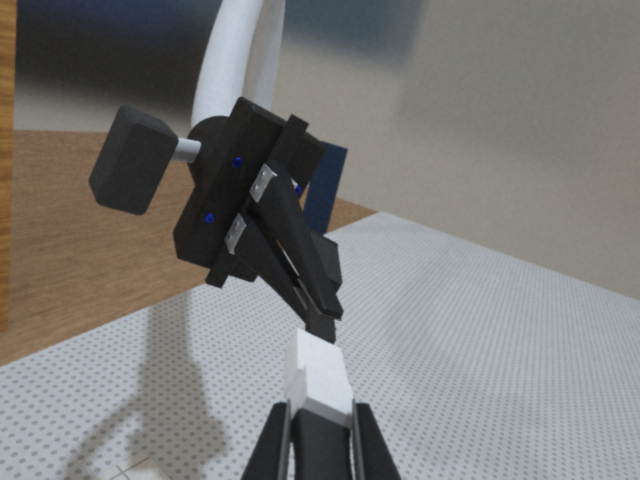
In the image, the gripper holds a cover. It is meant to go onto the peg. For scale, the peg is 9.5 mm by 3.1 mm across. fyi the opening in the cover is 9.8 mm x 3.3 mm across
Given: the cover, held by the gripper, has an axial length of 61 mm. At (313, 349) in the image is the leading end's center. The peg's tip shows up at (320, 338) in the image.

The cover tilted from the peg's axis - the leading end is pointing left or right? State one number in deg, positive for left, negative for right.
+3
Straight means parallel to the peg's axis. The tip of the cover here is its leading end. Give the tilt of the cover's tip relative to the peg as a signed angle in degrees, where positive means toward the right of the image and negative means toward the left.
-3°
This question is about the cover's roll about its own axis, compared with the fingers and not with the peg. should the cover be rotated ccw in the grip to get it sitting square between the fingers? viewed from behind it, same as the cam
yes
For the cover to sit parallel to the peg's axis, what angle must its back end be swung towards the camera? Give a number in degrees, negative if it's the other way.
-2
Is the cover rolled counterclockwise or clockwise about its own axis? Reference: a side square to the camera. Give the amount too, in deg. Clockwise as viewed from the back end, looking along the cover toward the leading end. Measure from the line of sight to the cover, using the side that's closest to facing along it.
Clockwise, 33 degrees
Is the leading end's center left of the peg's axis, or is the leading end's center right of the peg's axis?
Left
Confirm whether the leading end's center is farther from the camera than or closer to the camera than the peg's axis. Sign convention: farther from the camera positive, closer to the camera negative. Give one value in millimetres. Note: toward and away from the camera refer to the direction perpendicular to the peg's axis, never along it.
-1.2
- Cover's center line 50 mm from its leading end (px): (323, 474)
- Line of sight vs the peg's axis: 27 degrees
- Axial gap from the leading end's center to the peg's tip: 9.2 mm
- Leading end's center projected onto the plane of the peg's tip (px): (313, 335)
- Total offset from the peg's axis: 2.4 mm
